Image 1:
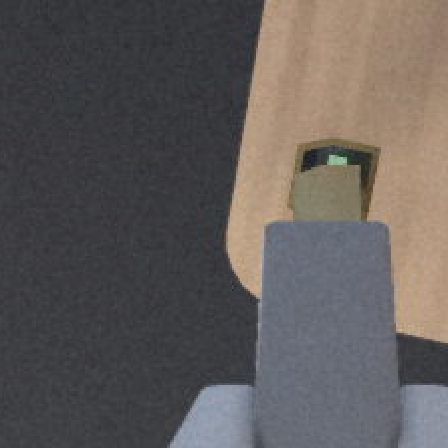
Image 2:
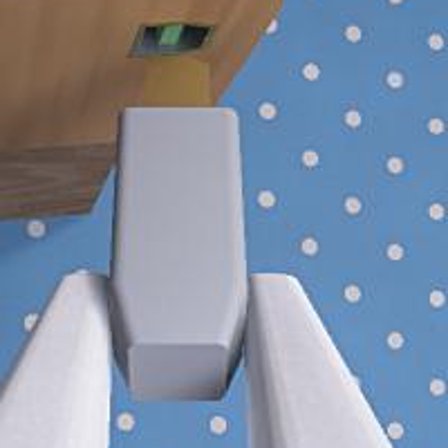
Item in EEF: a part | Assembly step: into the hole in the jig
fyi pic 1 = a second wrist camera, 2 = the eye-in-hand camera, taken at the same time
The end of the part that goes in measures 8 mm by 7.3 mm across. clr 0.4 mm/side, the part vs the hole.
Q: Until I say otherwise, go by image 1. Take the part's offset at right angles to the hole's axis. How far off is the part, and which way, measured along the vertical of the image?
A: 0.6 mm toward the bottom
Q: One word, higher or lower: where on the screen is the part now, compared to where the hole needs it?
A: lower
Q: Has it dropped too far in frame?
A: Yes
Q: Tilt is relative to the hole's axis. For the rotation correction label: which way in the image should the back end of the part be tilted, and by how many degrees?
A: Left, 6°
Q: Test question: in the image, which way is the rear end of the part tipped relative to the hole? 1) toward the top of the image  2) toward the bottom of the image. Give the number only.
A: 2
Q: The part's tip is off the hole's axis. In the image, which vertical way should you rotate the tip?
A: Down
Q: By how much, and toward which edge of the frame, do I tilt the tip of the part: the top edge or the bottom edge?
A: 34° toward the bottom edge
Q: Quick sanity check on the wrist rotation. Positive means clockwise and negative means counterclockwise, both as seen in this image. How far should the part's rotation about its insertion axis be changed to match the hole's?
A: 9°
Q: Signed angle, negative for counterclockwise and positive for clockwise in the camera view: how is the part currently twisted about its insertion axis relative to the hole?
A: -9°
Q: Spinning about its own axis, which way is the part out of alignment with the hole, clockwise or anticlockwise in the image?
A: It's out anticlockwise.
